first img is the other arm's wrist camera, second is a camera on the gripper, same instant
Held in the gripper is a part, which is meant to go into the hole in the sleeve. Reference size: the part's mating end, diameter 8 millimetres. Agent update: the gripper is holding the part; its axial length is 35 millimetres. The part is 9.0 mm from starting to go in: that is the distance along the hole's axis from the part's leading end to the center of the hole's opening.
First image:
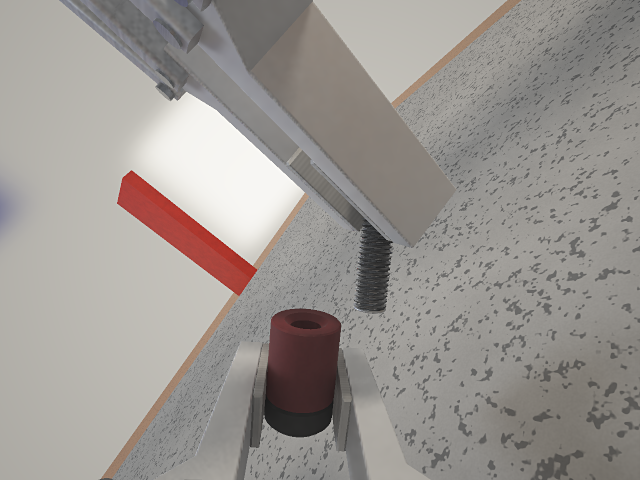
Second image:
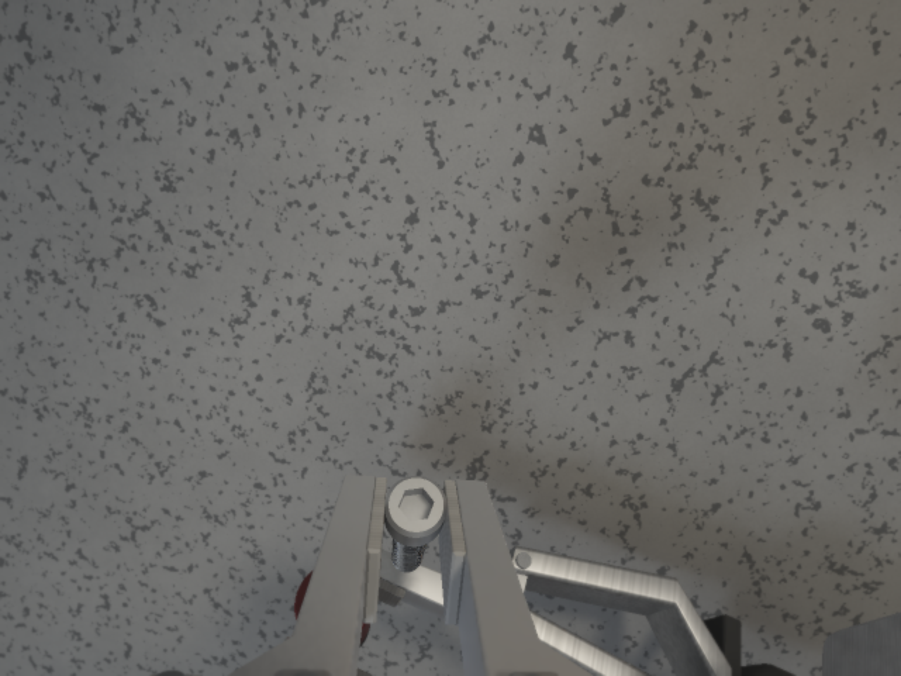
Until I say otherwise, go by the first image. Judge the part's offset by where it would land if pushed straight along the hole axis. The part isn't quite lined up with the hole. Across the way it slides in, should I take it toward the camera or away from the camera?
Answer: away

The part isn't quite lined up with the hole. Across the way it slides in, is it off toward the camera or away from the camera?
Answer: toward

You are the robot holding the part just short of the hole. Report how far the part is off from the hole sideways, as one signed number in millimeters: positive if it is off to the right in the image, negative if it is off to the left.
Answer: +15.6 mm
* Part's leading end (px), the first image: (369, 308)
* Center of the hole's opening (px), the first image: (306, 320)
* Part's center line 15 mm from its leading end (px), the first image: (375, 246)
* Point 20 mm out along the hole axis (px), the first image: (312, 248)
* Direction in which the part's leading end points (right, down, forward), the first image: [-0.08, 0.99, 0.14]
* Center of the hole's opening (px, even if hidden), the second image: (334, 601)
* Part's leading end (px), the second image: (407, 556)
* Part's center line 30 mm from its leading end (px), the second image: (414, 514)
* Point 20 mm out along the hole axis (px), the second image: (331, 580)
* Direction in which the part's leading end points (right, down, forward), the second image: [-0.12, 0.61, 0.78]
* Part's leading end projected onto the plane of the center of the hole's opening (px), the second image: (404, 566)
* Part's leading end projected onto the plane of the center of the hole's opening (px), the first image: (365, 344)

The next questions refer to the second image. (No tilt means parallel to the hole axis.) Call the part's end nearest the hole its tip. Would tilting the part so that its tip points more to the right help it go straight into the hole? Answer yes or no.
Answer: no

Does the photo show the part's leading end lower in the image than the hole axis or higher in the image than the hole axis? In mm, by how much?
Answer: Higher, 8.8 mm
